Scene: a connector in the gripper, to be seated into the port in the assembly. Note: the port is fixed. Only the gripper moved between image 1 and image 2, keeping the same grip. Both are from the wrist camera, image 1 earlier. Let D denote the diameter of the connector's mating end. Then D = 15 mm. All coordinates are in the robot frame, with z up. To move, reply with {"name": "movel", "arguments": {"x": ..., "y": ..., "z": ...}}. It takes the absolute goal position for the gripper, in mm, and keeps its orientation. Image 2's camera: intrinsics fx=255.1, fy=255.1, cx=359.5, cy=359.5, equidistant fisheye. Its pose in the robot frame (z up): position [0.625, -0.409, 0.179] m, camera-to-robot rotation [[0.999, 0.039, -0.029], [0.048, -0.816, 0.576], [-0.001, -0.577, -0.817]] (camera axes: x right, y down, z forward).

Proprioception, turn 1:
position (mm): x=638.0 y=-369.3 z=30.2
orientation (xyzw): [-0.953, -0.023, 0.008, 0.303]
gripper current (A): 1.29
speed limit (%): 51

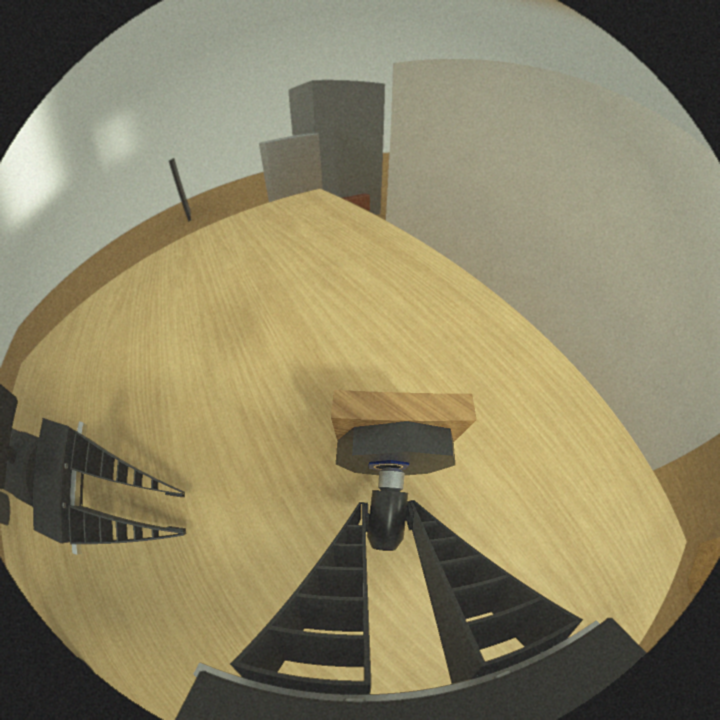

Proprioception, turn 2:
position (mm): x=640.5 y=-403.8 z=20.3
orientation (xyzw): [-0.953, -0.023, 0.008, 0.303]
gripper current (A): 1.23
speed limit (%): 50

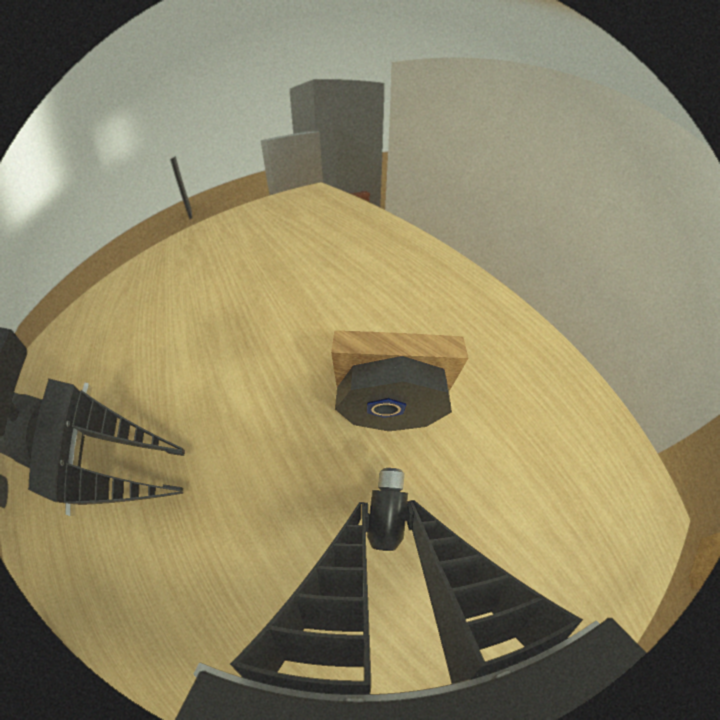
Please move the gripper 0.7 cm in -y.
{"name": "movel", "arguments": {"x": 640.5, "y": -410.8, "z": 20.3}}
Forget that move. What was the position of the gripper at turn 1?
x=638.0 y=-369.3 z=30.2
